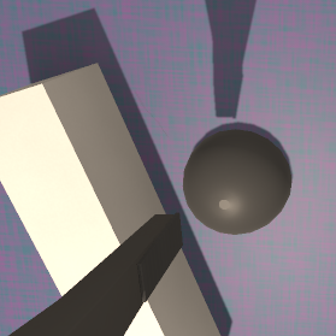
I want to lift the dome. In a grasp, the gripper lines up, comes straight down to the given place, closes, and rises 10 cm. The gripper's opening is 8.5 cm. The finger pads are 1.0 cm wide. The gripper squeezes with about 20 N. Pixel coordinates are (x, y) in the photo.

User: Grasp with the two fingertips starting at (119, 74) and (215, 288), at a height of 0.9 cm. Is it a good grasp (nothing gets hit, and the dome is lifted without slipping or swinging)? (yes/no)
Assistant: no
